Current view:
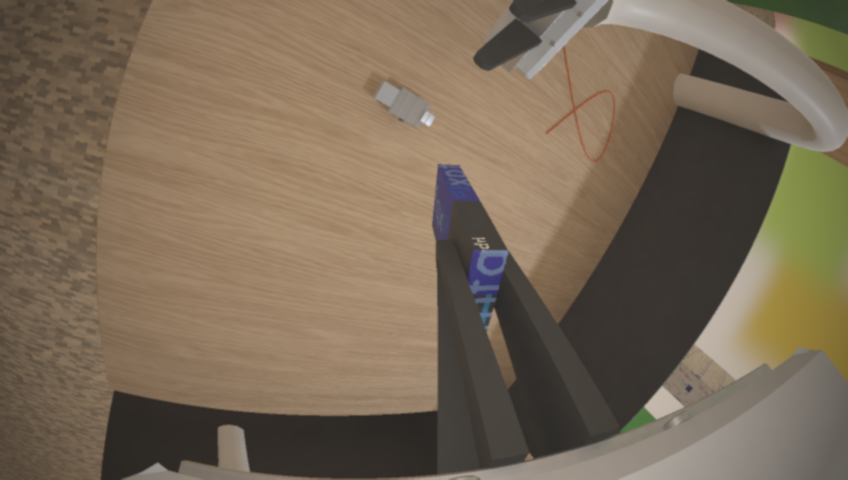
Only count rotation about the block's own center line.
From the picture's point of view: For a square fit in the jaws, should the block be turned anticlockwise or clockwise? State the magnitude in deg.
5 deg anticlockwise

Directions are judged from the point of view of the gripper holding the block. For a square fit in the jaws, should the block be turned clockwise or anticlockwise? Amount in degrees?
5 deg anticlockwise

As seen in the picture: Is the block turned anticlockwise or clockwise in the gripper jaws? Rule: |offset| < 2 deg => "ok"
Clockwise
